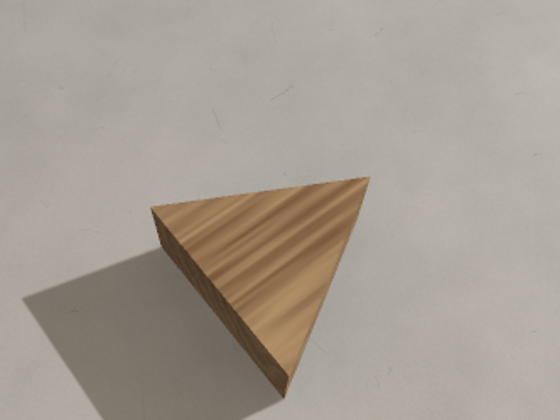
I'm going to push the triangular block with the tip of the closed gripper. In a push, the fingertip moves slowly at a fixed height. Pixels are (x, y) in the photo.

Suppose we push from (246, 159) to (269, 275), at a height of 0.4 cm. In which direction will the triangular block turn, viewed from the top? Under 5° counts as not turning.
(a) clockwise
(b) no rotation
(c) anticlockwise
b
